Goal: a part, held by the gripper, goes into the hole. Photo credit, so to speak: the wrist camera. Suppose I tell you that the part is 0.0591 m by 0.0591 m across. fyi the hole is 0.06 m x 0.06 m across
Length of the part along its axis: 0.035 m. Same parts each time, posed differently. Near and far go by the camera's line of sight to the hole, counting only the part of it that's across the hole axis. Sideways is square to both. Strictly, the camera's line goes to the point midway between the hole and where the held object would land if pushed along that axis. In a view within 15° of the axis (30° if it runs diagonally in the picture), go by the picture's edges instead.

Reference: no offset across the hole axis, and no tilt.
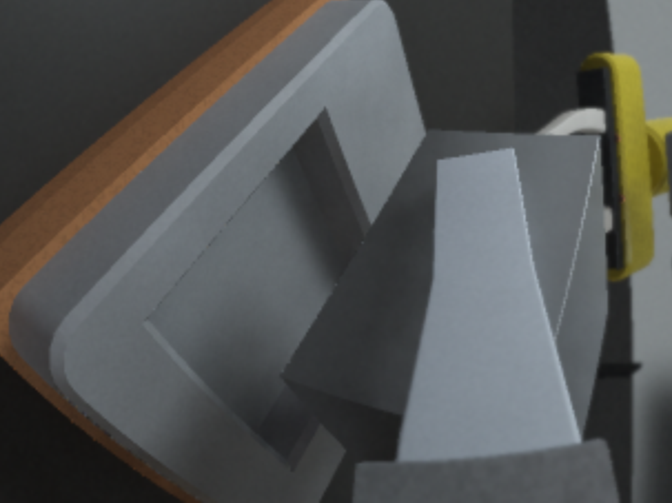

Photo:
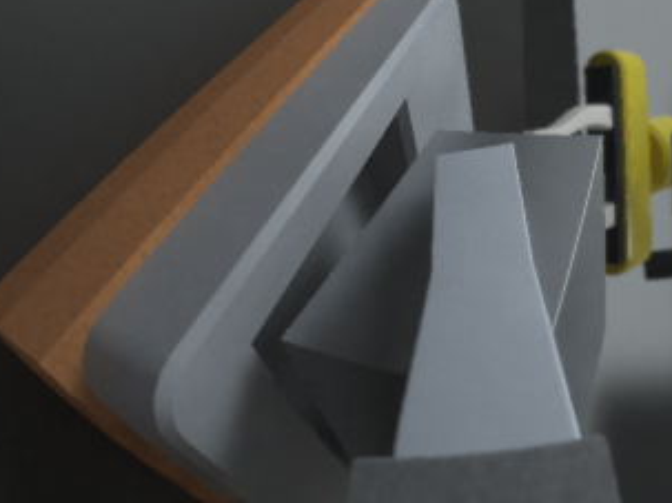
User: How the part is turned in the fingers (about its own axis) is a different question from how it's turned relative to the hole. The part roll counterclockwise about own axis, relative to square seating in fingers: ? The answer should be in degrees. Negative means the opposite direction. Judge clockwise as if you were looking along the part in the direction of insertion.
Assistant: -7.1
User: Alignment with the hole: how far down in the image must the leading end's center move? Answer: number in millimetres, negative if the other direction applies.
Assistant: -3.0
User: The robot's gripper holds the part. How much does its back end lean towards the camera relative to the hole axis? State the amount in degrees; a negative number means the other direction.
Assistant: 4.9
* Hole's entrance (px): (378, 304)
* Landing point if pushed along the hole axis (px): (372, 317)

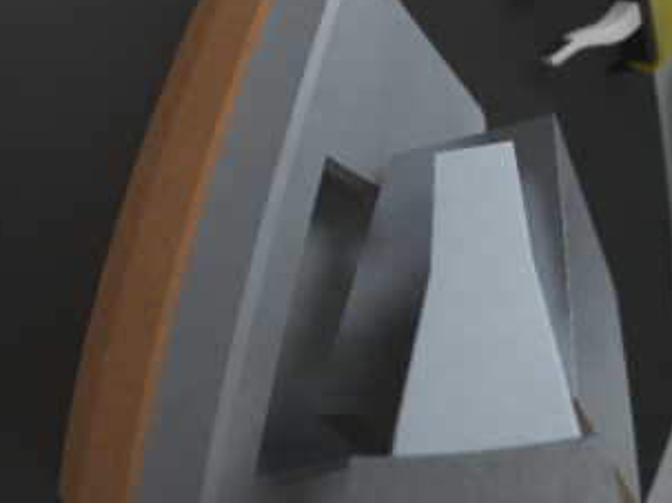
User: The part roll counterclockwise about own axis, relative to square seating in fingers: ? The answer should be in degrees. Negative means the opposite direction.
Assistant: -1.2
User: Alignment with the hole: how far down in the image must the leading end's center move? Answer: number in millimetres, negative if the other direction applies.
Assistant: -0.6
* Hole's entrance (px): (371, 336)
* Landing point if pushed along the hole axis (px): (362, 336)

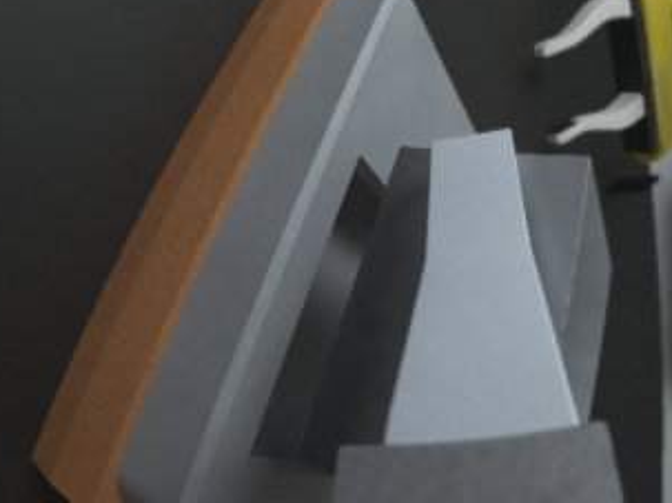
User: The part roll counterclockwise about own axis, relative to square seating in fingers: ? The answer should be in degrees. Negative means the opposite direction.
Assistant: 19.7
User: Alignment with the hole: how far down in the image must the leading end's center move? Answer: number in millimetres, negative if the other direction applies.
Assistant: 3.9
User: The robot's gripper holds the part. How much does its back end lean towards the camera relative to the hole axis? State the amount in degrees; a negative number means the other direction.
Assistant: 0.0
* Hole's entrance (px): (376, 346)
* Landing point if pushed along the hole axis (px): (369, 326)

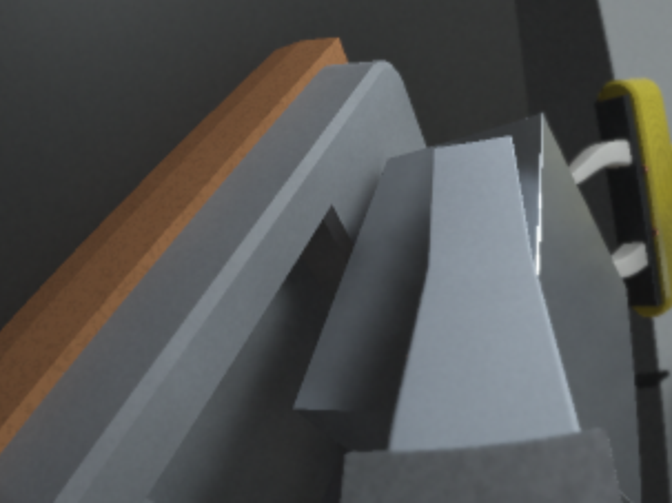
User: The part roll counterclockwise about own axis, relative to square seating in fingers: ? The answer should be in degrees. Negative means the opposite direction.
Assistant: -1.5
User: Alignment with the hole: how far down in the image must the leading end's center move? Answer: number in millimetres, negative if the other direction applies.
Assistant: 20.0
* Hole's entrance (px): (330, 430)
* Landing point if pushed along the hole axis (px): (375, 344)

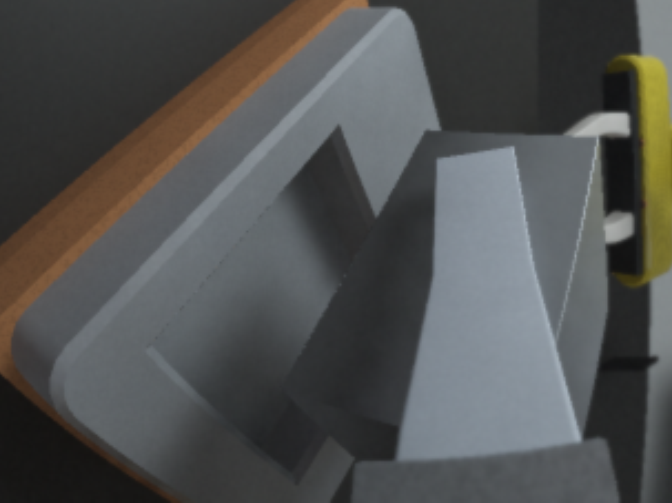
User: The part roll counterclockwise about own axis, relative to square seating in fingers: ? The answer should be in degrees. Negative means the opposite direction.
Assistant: 2.3
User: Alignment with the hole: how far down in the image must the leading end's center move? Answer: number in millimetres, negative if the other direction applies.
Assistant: 4.6
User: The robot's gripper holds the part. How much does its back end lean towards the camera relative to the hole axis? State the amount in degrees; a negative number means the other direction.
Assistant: -1.3
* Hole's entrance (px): (312, 321)
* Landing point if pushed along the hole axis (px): (319, 302)

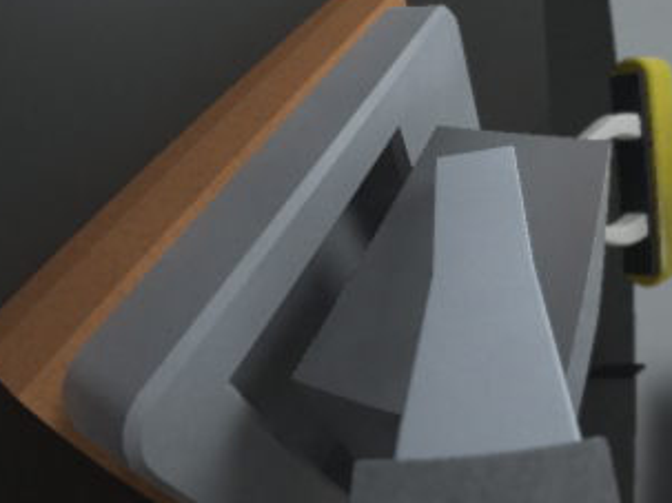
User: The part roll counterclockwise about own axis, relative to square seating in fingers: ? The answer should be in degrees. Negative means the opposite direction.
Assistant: 0.0
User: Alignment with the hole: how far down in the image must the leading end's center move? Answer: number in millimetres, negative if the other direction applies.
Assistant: 3.9
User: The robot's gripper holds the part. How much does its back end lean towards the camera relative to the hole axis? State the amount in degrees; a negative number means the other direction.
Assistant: -4.1
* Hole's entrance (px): (378, 337)
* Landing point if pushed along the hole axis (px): (380, 319)

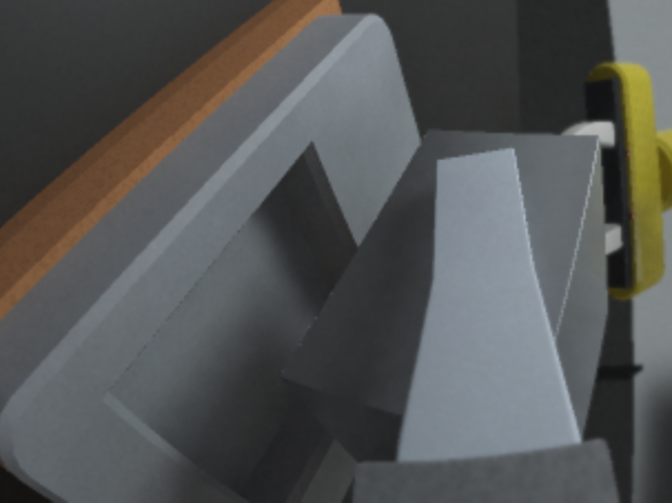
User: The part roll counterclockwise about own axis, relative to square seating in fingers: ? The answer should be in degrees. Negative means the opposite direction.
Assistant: 0.0
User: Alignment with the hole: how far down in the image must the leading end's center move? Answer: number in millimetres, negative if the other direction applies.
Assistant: 12.6
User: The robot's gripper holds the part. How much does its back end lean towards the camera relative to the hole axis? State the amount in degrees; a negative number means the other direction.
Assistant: 0.0
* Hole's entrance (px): (290, 357)
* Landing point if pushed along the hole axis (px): (329, 309)
